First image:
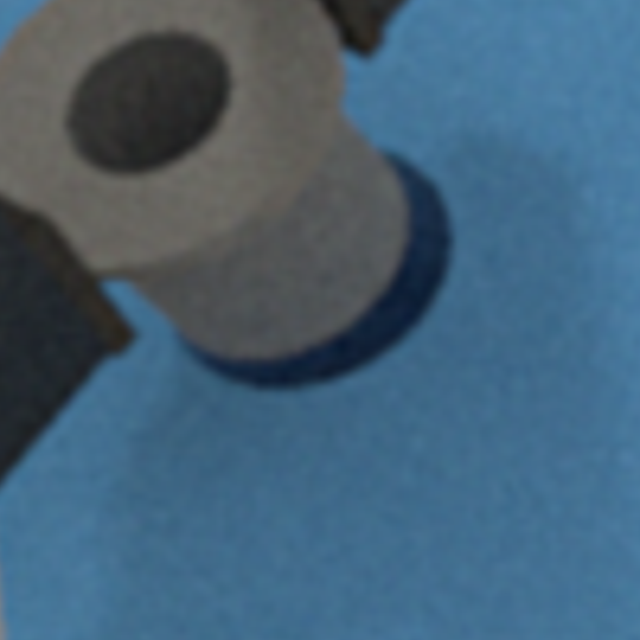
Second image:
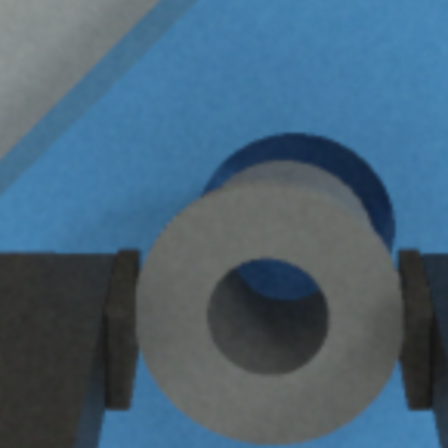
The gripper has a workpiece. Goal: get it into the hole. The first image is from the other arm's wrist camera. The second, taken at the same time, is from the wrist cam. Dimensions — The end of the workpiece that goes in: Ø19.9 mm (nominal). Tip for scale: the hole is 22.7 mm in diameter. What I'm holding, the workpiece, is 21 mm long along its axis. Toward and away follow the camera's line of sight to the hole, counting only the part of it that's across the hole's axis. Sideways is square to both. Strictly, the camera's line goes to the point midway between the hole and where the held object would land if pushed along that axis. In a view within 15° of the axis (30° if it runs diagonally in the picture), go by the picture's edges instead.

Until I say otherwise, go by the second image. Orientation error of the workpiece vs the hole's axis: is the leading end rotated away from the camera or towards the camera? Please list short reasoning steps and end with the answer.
Leading end at (285, 247)
20 mm back along its center line: (269, 313)
If it were straight, that would be at (280, 320)
The difference has a component of 6.1 px towards the camera
At about 9.46 px/mm, that's 6.1 / 9.46 = 0.6 mm
Its rear end leans asin(0.6 / 20) = 2° that way, so its leading end points away from the camera
So: away
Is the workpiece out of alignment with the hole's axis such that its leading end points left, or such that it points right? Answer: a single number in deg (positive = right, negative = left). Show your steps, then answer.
Leading end at (285, 247)
20 mm back along its center line: (269, 313)
If it were straight, that would be at (280, 320)
The difference has a component of 11.7 px left
At about 10.07 px/mm, that's 11.7 / 10.07 = 1.2 mm
Its rear end leans asin(1.2 / 20) = 3° that way, so its leading end points right
So: 3
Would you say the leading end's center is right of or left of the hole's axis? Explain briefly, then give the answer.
Leading end at (285, 247), hole at (295, 228)
Gap along the axis ≈ 4.9 mm
Pushed straight in, it lands at (286, 232)
Its miss has a component of 8.7 px left
Scale that way ≈ 8.79 px/mm
Offset = 8.7 / 8.79 = 1.0 mm
So: left
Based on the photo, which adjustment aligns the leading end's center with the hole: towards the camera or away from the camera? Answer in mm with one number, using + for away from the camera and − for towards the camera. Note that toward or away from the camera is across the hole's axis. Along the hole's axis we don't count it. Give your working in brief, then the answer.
The second image: leading end at (285, 247), hole at (295, 228)
The first image: leading end at (281, 243), hole at (309, 263)
Let g be the gap along the axis, d the offset away from the second image's camera, and s the offset to the right in the second image
s ≈ -1.0 mm
In the second image it looks 2.1 mm out along the axis: 0.35 g + 0.94 d + 0.01 s = 2.1
In the first image it looks 2.4 mm out along the axis: 0.61 g - 0.74 d + 0.28 s = 2.4
Solving: g = 4.9 mm, d = 0.4 mm
So: -0.4
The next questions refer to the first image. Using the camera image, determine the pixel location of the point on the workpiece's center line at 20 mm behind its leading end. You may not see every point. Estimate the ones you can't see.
(156, 110)
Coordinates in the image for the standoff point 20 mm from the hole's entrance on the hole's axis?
(205, 125)
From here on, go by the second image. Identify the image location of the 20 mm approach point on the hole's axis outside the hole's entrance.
(291, 297)
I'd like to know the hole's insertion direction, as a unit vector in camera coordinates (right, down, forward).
[0.03, -0.19, 0.98]
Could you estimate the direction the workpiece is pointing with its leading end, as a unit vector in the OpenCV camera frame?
[0.08, -0.16, 0.98]
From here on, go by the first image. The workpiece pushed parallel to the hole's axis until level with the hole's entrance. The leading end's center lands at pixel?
(305, 275)
